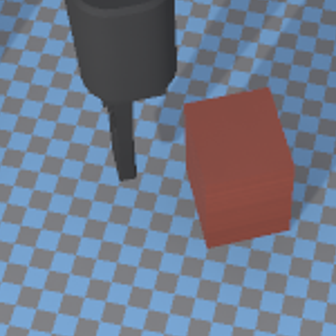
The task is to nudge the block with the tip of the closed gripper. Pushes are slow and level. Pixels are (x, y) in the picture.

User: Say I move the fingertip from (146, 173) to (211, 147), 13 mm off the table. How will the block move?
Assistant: It slides, and turns clockwise by about 20° (seen from above).
